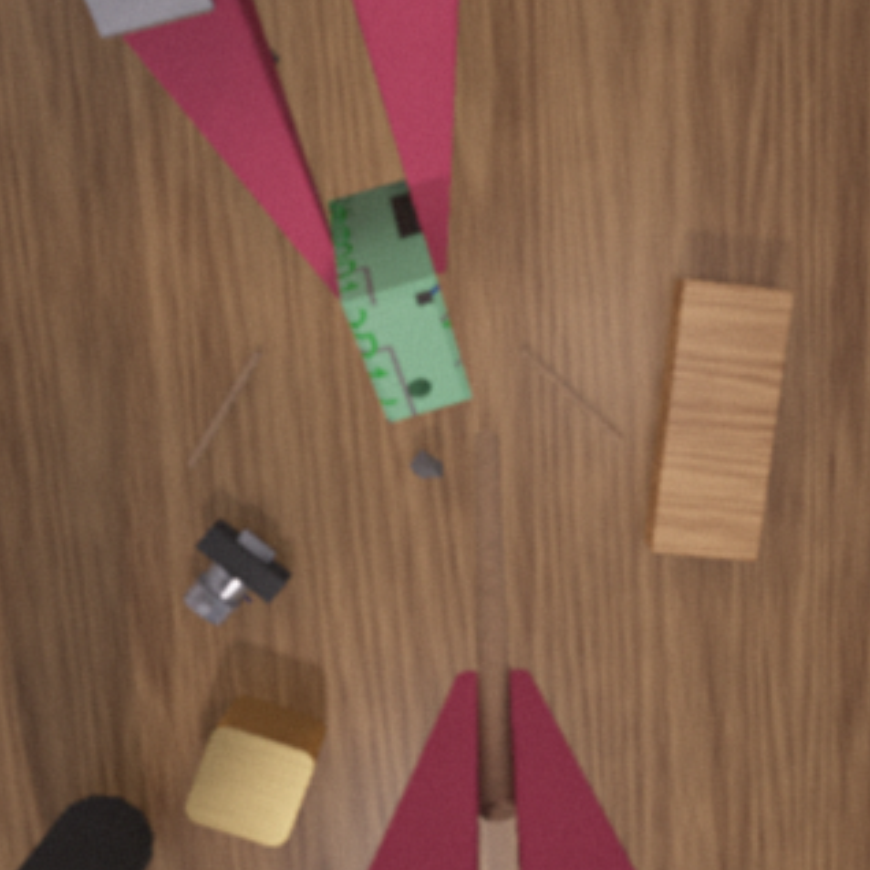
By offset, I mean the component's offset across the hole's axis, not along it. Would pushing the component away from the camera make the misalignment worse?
Yes
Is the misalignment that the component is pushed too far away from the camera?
Yes
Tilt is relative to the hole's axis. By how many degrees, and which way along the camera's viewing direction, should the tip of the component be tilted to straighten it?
5° toward the camera
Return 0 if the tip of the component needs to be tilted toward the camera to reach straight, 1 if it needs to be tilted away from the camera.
0
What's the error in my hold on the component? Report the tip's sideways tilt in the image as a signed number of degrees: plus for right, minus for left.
9°
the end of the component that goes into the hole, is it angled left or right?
right
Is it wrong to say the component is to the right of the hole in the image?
No
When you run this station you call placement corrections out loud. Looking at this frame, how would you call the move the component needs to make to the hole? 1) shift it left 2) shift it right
1
